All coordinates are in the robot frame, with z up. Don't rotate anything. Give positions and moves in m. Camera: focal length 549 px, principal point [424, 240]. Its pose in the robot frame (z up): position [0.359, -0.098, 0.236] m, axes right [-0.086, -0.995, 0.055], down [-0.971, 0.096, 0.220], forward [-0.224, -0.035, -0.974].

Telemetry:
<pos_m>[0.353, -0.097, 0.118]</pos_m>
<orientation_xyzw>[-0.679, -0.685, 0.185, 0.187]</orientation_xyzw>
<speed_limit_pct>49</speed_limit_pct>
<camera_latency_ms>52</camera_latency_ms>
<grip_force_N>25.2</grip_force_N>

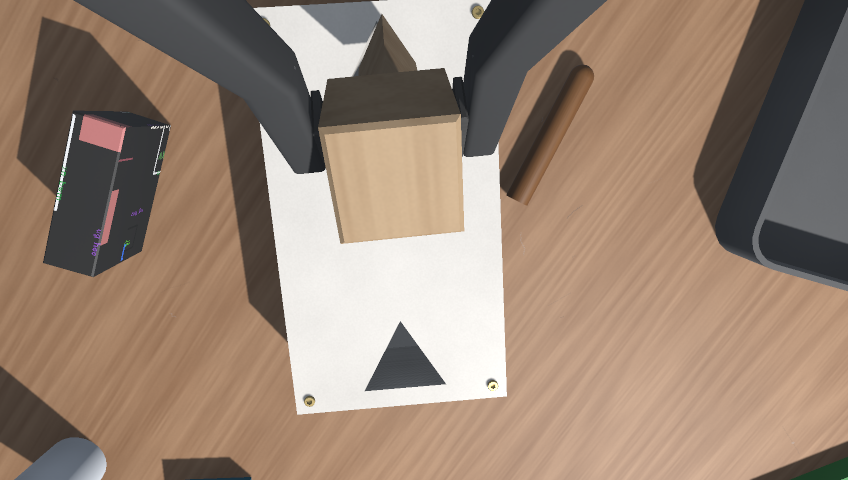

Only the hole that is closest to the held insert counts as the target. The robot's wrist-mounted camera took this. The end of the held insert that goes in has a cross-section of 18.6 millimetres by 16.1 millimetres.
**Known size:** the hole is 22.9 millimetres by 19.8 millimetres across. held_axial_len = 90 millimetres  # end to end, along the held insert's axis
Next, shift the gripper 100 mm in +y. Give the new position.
[0.353, 0.003, 0.118]
